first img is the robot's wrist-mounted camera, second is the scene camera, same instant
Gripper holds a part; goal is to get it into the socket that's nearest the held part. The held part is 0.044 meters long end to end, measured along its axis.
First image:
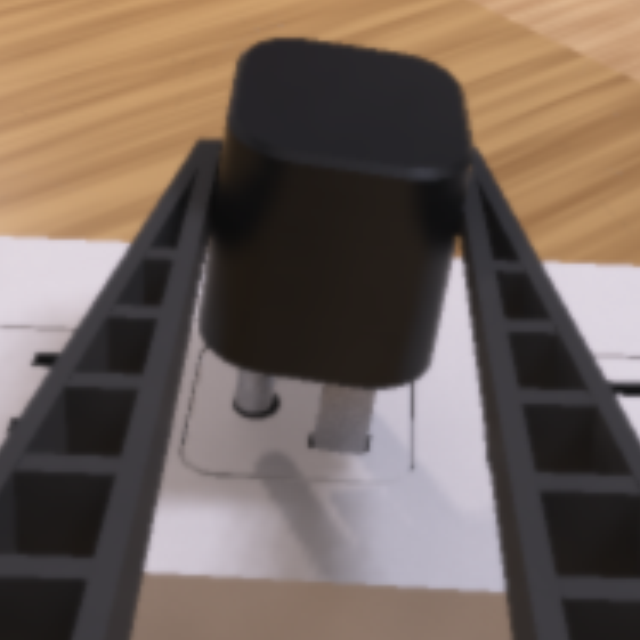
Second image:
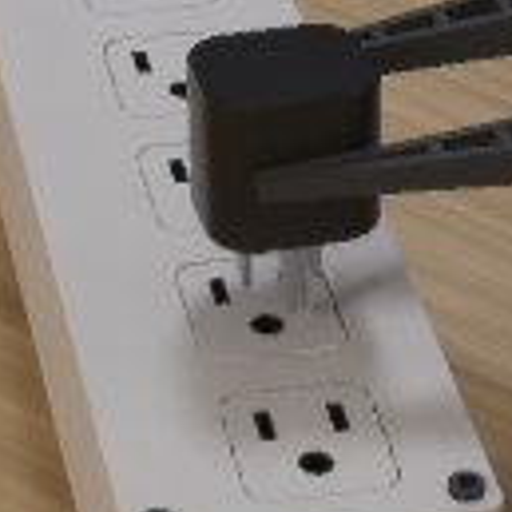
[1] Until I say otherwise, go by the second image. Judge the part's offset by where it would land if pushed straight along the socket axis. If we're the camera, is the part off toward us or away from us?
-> away from us
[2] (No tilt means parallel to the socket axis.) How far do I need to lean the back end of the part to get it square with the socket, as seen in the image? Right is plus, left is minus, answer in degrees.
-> 3°
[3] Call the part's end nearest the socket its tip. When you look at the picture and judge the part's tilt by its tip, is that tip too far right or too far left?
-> The tip is too far right.
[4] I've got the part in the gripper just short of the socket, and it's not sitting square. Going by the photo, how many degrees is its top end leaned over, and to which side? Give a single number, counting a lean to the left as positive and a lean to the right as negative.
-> 3°
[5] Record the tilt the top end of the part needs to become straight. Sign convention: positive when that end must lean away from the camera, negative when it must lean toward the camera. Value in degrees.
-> -7°
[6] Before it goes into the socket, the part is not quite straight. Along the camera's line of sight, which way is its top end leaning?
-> Away from the camera
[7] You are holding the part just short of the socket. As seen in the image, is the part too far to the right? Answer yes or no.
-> Yes
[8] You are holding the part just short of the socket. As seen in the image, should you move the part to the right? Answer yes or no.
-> No
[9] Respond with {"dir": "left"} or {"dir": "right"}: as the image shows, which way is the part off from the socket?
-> {"dir": "right"}
